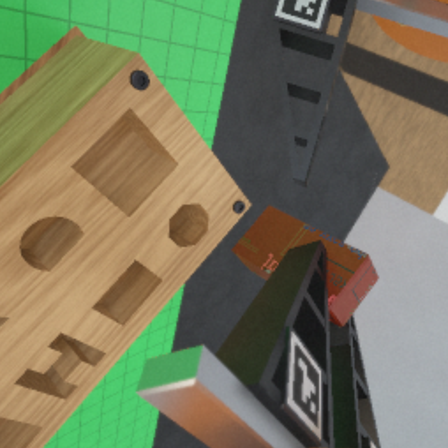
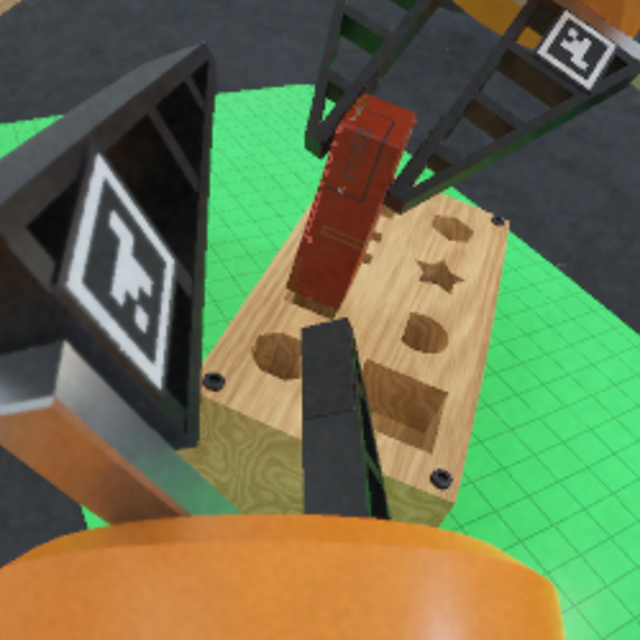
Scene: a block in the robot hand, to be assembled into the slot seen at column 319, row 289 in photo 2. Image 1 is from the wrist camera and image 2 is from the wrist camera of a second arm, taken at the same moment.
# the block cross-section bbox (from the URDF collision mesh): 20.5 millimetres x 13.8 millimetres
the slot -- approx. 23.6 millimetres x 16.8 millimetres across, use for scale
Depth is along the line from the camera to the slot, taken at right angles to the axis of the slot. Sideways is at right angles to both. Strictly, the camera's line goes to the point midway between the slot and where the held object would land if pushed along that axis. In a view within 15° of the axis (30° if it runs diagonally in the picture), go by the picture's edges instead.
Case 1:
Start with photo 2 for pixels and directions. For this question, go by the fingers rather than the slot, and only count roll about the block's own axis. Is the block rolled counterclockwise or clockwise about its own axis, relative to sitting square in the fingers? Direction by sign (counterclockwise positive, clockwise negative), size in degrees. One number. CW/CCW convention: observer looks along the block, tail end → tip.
8
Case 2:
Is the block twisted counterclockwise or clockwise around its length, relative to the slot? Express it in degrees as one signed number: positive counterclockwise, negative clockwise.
0
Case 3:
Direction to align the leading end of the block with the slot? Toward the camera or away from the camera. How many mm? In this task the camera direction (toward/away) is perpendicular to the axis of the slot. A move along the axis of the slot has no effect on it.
44.4 mm away
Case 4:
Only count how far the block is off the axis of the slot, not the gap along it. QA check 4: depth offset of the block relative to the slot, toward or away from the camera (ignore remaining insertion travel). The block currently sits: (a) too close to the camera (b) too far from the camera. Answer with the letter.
a
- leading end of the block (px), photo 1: (257, 237)
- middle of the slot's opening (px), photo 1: (129, 293)
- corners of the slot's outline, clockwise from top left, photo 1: (135, 259), (163, 280), (123, 325), (91, 308)
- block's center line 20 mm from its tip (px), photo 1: (297, 259)
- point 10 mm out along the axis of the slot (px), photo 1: (142, 305)
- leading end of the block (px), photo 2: (323, 278)
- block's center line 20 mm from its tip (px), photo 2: (347, 212)
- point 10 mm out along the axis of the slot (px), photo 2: (327, 265)
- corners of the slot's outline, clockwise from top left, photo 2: (306, 261), (352, 280), (333, 320), (283, 299)
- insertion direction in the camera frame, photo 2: [-0.23, 0.80, 0.56]
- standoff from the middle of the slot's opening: 36.9 mm
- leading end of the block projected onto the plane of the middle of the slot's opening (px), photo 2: (286, 380)
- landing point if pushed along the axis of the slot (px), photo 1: (197, 203)
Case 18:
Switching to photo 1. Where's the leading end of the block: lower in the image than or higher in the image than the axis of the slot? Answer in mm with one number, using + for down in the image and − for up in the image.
-44.4
